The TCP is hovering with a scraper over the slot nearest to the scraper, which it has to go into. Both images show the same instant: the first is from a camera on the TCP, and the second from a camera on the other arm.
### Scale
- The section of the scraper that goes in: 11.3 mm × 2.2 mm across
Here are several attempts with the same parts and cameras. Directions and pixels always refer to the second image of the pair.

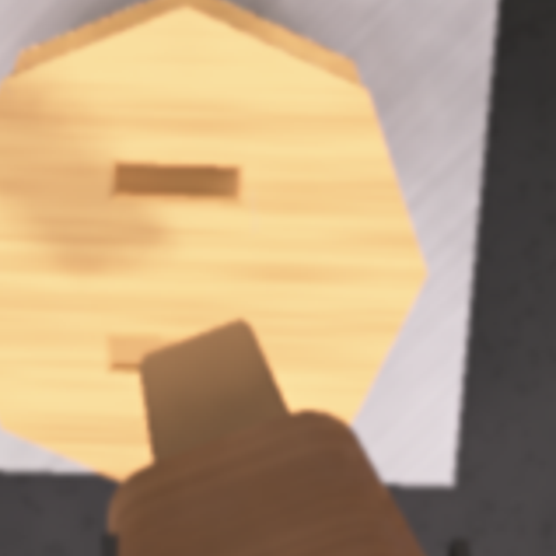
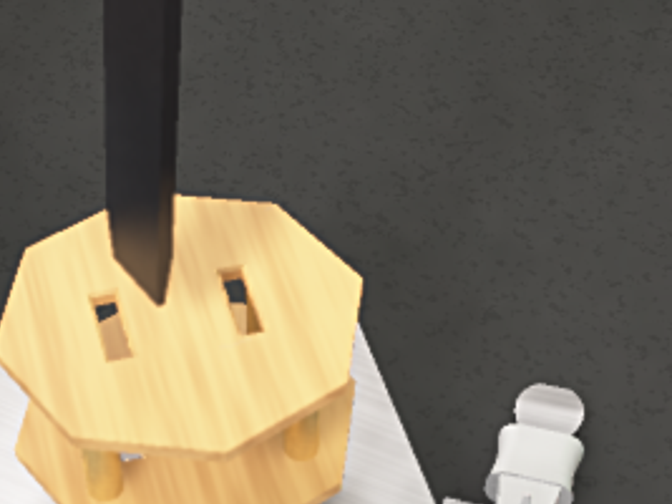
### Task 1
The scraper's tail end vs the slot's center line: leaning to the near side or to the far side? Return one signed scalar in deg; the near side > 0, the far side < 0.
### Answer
3
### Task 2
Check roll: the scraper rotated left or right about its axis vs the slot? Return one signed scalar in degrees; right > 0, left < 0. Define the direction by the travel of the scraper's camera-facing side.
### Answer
22

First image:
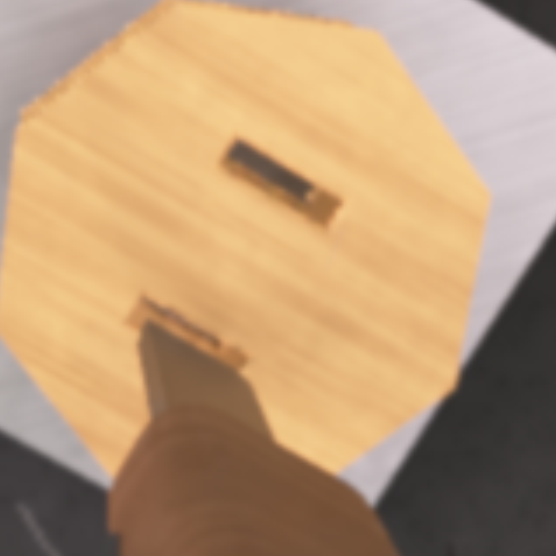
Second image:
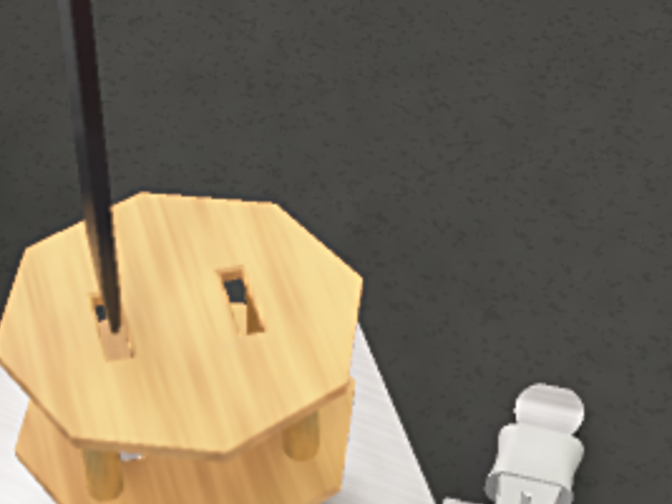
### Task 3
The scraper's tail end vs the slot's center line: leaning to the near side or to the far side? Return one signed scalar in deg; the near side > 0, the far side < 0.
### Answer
0
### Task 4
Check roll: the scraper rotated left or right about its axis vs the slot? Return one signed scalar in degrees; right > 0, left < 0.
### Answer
0

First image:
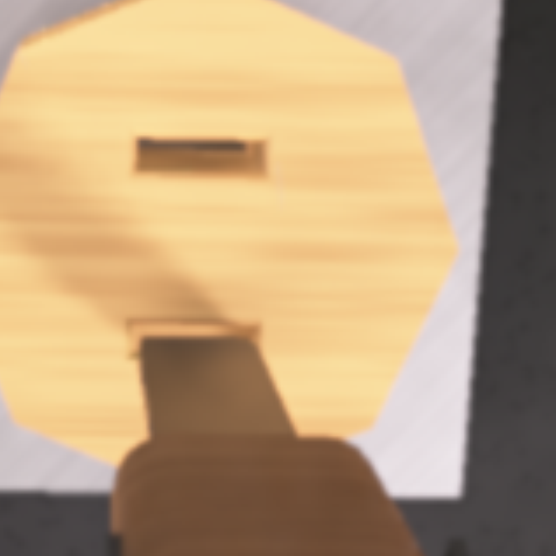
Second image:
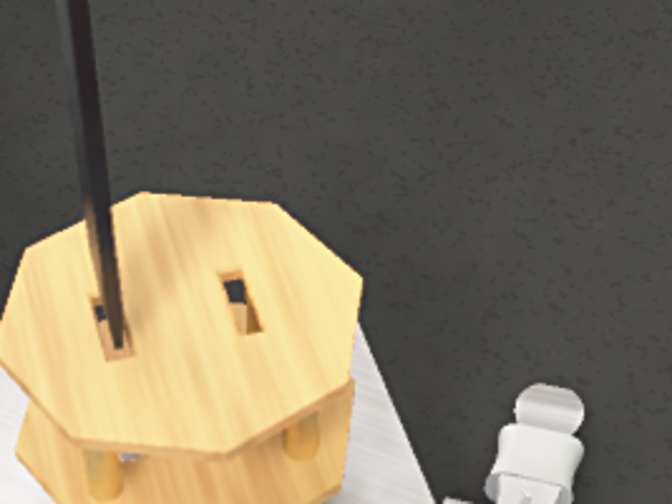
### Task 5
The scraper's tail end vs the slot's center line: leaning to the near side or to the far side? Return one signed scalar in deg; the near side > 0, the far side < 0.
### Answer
0
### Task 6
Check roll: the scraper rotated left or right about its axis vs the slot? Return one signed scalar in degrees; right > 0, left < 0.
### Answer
0
